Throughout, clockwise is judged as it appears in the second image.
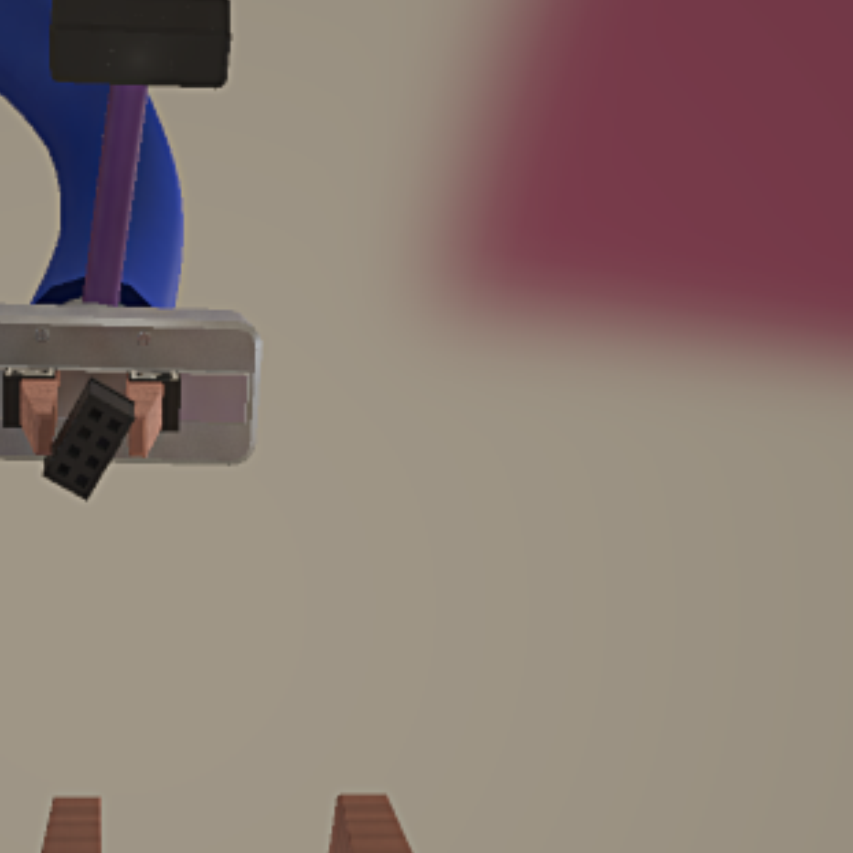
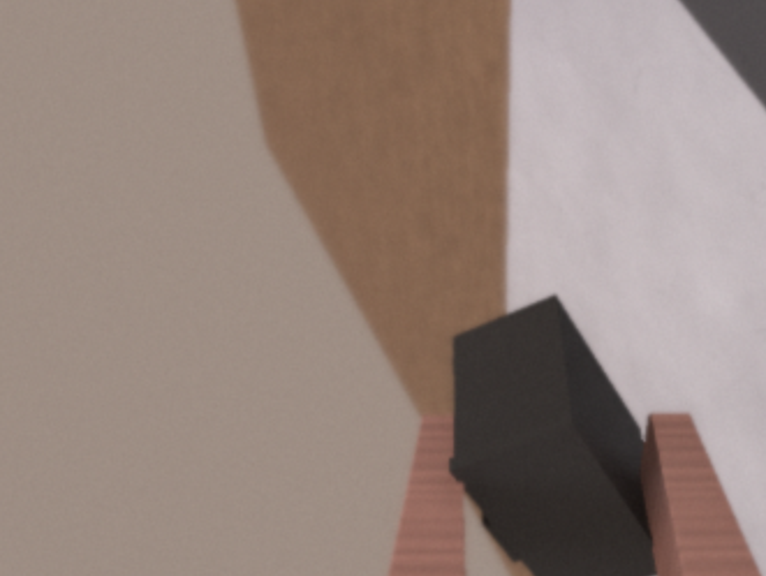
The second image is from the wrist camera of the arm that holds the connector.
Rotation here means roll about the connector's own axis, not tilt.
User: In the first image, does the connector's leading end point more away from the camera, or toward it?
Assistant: toward
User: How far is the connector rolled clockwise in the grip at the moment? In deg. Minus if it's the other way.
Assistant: -28
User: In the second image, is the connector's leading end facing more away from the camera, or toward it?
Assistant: away
